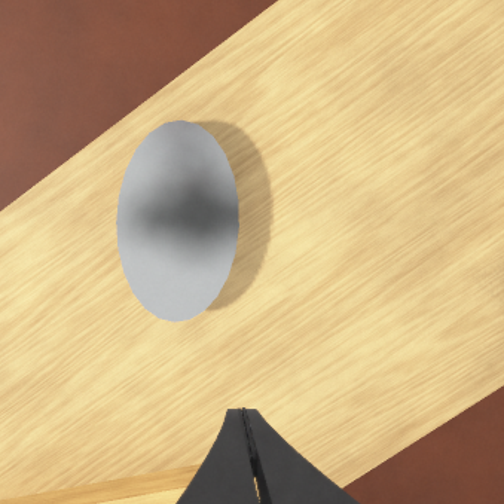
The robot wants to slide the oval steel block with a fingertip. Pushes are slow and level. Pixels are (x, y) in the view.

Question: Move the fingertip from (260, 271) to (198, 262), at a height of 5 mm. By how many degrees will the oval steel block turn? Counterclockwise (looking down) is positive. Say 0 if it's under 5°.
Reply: -18
